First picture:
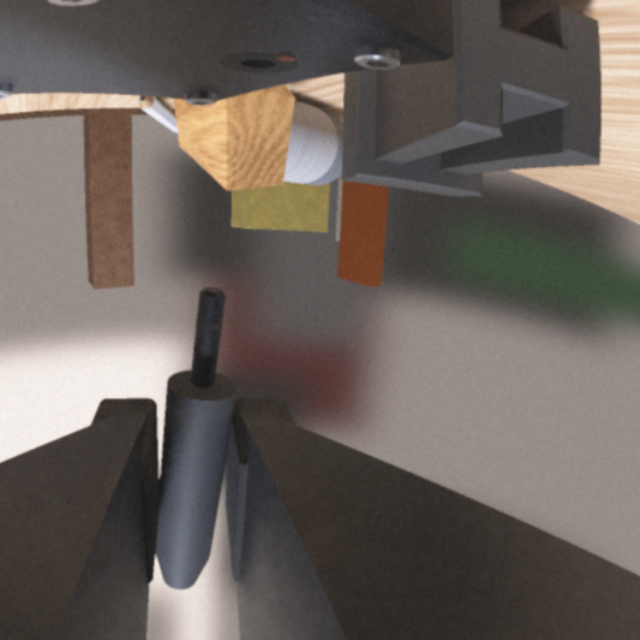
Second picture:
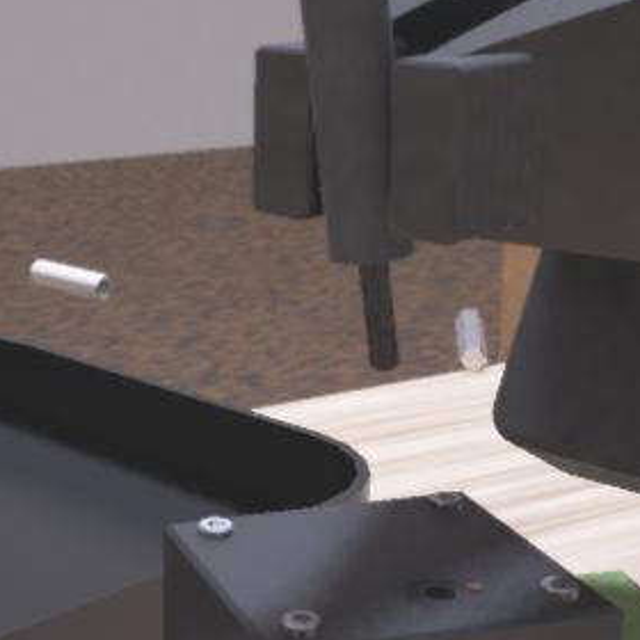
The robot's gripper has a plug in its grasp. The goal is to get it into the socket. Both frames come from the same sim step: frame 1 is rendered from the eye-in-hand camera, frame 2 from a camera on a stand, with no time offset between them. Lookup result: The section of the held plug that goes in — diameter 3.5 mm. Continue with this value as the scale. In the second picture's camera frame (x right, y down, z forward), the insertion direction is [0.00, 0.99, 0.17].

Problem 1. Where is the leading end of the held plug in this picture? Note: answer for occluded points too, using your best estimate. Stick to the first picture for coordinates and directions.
(213, 289)

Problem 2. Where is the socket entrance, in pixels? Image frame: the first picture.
(259, 63)

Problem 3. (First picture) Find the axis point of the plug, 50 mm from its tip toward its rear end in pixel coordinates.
(181, 563)

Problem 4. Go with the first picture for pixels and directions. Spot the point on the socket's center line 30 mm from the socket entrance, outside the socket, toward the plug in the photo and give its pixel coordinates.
(253, 308)

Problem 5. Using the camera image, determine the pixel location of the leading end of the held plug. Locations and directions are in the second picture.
(385, 368)

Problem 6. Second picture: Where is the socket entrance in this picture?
(440, 593)

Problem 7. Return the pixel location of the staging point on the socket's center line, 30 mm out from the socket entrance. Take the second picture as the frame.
(448, 355)

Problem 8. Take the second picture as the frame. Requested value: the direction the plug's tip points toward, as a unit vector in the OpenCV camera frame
[0.13, 0.98, 0.18]

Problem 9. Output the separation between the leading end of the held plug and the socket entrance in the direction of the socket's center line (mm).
29 mm

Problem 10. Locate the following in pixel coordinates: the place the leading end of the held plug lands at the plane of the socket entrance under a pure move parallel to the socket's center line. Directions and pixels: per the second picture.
(378, 598)

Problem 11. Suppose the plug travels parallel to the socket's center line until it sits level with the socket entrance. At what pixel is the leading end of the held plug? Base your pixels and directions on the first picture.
(215, 74)

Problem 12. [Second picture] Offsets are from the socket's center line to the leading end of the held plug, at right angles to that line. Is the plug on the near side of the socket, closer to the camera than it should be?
Yes

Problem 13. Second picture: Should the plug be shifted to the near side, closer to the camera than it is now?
No

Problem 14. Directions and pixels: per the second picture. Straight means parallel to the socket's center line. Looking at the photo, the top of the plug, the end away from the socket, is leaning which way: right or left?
left

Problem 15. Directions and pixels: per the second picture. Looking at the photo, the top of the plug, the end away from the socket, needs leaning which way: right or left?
right

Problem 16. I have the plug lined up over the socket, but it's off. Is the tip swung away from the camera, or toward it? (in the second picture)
Away from the camera.

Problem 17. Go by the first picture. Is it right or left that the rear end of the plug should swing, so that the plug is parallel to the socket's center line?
right

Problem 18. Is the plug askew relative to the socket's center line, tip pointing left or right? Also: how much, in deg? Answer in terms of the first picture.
right, 6°
